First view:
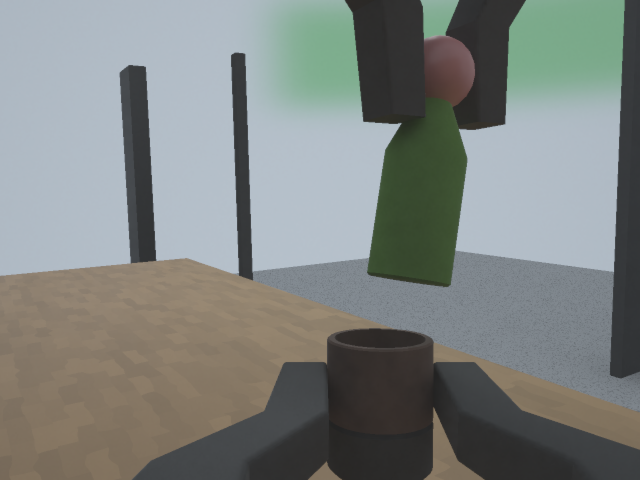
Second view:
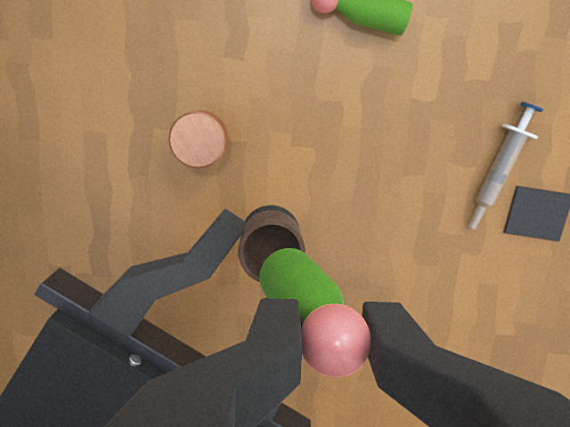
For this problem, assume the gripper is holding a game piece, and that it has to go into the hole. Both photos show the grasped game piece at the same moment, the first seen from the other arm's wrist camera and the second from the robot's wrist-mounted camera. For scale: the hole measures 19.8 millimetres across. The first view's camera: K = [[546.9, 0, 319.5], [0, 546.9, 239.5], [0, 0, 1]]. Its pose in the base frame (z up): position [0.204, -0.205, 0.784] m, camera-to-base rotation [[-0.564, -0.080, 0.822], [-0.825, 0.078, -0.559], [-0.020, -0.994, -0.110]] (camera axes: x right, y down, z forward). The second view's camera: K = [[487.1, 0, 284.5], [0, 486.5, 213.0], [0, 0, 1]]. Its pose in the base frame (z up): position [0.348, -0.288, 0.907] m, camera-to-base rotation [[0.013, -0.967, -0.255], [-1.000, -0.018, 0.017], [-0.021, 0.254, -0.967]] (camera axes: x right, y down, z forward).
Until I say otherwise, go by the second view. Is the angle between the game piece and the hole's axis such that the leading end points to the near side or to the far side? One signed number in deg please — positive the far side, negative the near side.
-1
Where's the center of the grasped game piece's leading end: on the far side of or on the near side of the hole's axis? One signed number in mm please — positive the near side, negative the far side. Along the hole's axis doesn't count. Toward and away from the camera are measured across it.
-4
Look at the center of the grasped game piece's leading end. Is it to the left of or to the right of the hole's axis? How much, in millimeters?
4 mm right
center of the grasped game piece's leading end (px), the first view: (407, 280)
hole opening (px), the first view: (379, 337)
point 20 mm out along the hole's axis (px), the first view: (380, 246)
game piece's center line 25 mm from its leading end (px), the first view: (423, 168)
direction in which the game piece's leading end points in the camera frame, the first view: [-0.15, 0.98, -0.08]
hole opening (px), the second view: (271, 252)
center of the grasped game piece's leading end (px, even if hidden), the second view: (287, 275)
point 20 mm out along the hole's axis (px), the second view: (273, 271)
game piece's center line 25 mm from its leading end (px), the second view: (308, 304)
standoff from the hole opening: 12 mm
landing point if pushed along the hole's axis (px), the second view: (285, 263)
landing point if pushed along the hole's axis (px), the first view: (407, 338)
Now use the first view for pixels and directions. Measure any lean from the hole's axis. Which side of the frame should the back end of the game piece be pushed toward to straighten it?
Left
